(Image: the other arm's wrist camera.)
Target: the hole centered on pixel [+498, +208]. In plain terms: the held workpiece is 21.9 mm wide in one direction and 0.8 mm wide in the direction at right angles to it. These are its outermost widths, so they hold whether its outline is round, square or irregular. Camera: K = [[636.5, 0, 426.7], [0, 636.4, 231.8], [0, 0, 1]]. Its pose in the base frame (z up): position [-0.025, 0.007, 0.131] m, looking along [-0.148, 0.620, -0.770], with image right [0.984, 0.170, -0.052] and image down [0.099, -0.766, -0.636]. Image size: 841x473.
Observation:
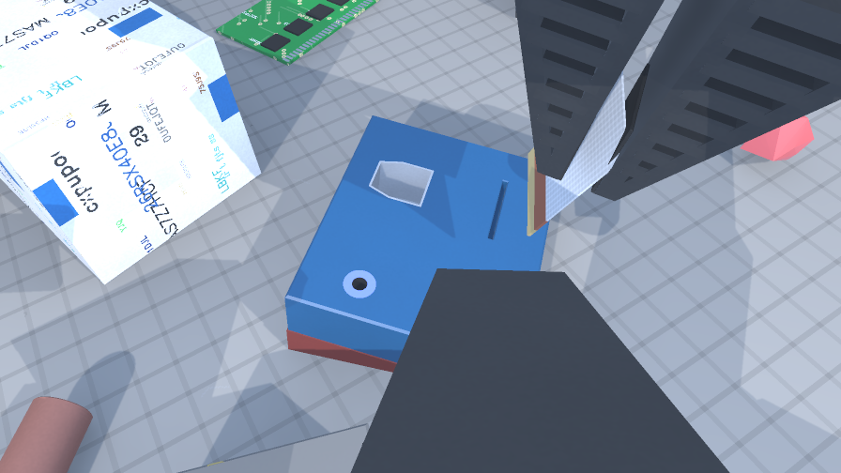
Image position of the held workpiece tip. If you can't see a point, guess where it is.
(529, 193)
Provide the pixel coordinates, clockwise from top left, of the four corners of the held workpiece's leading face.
(528, 154), (530, 154), (530, 235), (527, 235)
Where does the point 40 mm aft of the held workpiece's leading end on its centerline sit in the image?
(616, 110)
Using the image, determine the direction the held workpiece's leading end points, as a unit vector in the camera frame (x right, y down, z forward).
[-0.26, 0.33, 0.91]
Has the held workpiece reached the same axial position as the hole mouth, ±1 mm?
no
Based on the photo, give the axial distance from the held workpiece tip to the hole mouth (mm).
25.4 mm
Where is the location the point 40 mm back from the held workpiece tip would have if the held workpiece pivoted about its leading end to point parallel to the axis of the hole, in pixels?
(580, 60)
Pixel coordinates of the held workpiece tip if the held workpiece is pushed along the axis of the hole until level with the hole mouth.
(506, 253)
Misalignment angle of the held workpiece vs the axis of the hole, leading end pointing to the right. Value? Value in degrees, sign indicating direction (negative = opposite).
-13
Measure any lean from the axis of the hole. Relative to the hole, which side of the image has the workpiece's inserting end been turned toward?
Left
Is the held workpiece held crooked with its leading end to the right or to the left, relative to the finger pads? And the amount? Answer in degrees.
left, 11 deg
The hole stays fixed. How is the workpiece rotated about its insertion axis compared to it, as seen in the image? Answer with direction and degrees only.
counterclockwise 14 degrees
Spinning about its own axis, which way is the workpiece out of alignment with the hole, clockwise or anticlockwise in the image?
It's out anticlockwise.
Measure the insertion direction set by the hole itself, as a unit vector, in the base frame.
[-0.18, 0.02, -0.98]
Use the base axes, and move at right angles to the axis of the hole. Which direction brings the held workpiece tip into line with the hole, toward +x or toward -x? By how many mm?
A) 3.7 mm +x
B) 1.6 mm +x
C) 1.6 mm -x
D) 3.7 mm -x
D
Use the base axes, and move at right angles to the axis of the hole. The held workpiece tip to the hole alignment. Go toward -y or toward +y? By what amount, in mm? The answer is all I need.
+y, 15.3 mm
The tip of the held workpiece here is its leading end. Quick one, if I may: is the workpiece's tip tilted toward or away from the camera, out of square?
Away
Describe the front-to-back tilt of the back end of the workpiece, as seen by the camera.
Leaning toward the camera
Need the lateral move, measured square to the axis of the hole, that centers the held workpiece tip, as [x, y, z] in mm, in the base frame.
[-3.7, 15.3, 0.9]
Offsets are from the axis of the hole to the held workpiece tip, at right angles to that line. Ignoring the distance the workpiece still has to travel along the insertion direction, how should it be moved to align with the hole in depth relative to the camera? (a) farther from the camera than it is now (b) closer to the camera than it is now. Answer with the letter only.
a
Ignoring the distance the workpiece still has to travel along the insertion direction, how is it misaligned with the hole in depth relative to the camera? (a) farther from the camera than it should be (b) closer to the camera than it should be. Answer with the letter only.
b
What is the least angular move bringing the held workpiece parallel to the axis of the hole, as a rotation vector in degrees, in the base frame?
[-14, -11, 2]
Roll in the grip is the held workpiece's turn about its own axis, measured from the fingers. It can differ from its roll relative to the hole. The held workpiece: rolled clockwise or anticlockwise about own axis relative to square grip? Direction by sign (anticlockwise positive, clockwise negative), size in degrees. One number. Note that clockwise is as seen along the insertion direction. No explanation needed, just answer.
+18
